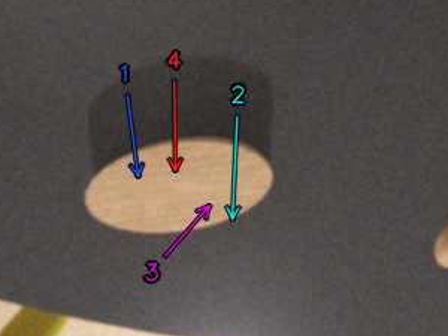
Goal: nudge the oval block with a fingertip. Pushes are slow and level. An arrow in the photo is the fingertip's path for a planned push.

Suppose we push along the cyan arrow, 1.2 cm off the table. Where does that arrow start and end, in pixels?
From (237, 116) to (232, 218)

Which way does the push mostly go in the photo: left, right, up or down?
down

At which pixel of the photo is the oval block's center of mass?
(177, 183)

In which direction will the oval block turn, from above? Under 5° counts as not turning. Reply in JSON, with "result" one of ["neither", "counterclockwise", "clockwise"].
{"result": "clockwise"}
